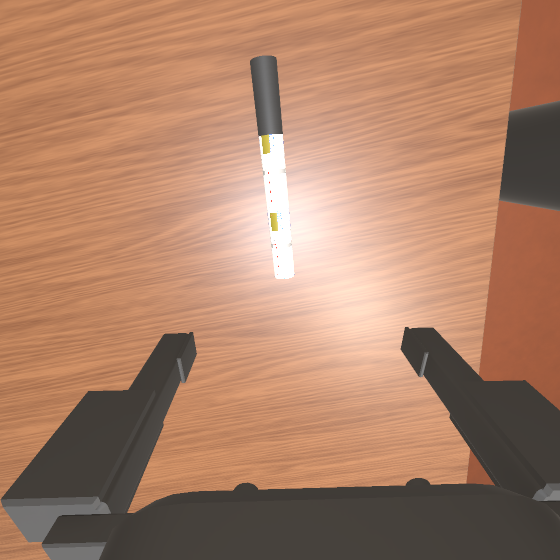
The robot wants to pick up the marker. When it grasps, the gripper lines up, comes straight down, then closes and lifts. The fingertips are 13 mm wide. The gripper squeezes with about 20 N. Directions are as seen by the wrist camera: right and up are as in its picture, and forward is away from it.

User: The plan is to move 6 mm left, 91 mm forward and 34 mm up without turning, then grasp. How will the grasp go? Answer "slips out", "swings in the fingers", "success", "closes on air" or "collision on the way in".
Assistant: success

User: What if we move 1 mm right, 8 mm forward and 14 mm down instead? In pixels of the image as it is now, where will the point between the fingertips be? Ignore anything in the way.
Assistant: [299, 364]

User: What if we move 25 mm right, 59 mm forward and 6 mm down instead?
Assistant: [328, 330]

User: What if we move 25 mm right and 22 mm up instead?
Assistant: [350, 294]

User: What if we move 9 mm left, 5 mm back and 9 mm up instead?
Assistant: [280, 322]
